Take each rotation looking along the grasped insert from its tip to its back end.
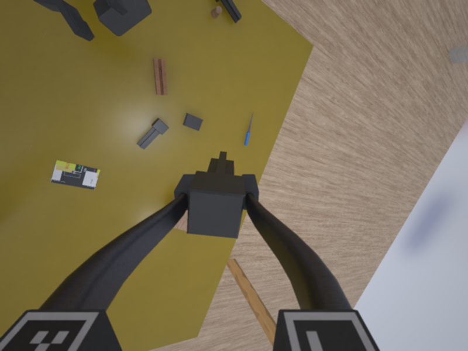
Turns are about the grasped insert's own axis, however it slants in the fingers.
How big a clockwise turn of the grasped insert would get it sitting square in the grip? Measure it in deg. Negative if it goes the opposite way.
8
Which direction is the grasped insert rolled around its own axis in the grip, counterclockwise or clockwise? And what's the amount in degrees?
counterclockwise, 8°
